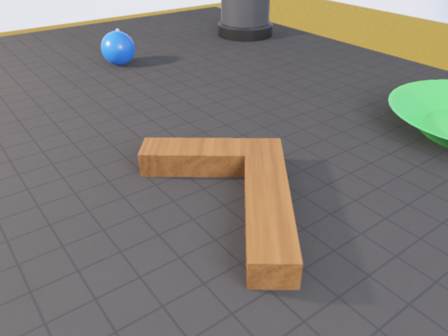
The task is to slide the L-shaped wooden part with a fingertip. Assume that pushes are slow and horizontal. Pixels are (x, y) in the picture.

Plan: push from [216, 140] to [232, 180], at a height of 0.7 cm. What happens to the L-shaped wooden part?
It slides along with almost no turn.
